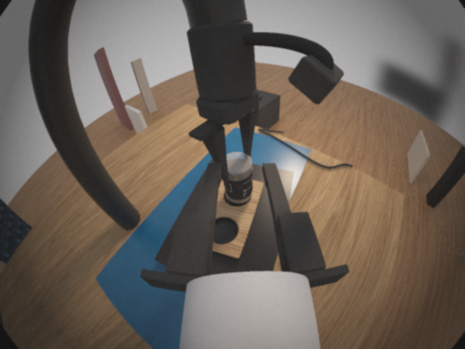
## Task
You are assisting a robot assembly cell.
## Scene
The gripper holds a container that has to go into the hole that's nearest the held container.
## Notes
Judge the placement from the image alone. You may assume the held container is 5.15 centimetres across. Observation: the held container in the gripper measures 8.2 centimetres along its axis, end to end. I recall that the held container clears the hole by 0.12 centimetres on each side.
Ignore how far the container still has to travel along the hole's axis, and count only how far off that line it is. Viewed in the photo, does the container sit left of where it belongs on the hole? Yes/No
No

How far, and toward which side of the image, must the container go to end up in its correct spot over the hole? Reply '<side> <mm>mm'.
left 4mm
